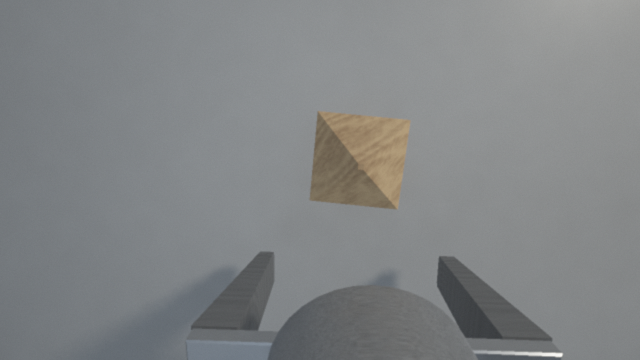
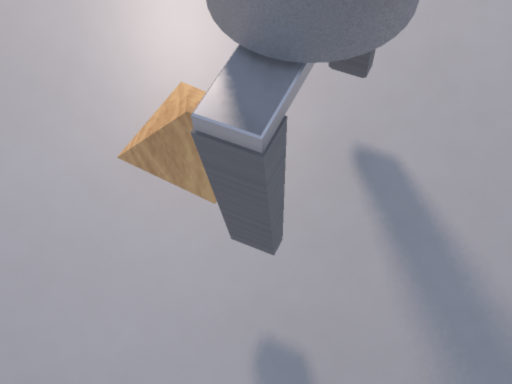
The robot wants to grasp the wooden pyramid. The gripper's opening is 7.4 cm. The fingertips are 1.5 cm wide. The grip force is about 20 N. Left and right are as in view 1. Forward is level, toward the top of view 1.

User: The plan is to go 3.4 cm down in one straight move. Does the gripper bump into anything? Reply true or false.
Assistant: true
